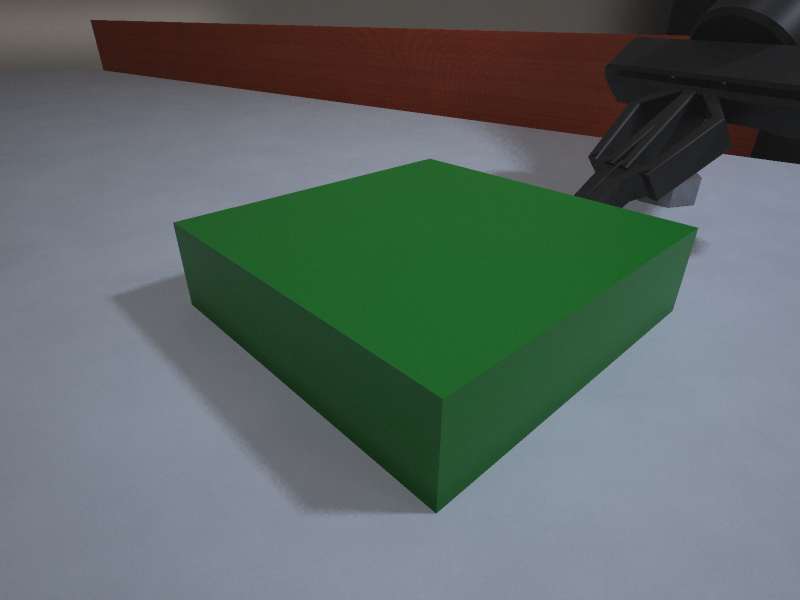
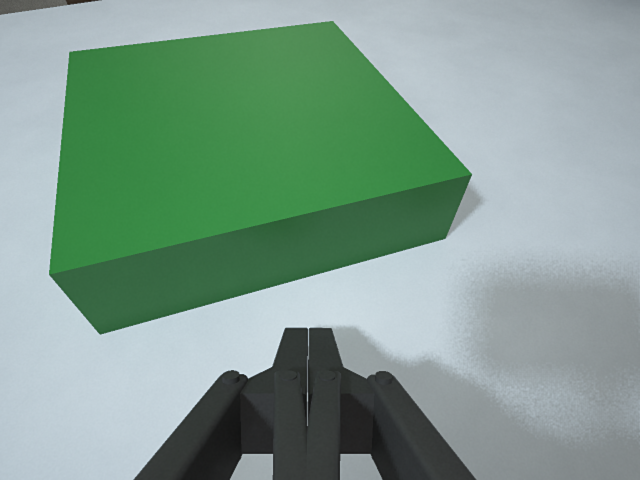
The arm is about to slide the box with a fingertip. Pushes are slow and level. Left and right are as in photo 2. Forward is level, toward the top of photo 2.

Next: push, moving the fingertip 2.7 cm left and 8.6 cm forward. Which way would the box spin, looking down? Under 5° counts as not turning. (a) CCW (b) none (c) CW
b

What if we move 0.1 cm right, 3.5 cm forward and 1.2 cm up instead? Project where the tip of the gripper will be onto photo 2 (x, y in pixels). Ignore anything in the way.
(311, 254)

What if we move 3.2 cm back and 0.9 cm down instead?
(306, 453)

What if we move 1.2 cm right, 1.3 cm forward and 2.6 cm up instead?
(344, 281)

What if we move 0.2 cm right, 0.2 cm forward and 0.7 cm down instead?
(314, 352)

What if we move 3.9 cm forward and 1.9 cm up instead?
(310, 234)
